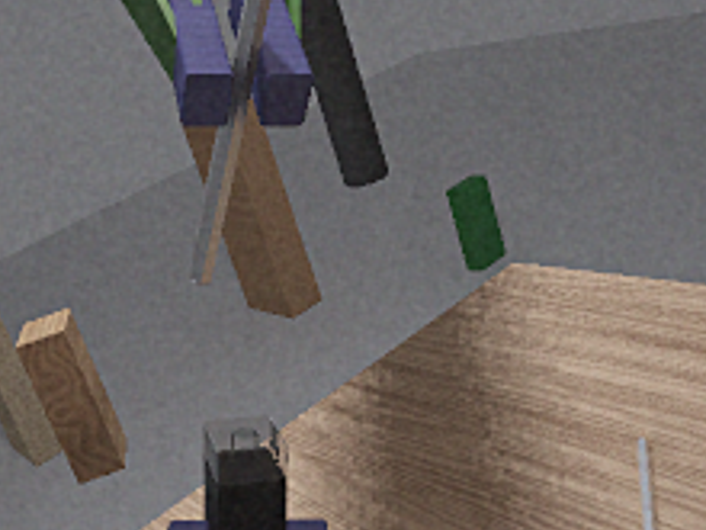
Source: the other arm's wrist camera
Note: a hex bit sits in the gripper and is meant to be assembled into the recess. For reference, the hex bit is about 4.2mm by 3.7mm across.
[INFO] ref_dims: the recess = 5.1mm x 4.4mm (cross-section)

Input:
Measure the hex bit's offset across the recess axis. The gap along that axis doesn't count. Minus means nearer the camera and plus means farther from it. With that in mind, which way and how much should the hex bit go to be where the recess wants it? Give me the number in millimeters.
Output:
+2.8 mm

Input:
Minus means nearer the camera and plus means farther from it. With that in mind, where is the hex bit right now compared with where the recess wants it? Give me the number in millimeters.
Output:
-2.8 mm

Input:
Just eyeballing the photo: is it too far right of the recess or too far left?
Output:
It's too far left.

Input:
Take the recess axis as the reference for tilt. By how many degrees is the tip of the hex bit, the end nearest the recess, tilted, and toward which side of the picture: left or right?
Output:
12° to the left

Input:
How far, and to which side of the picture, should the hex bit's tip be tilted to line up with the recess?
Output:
12° to the right
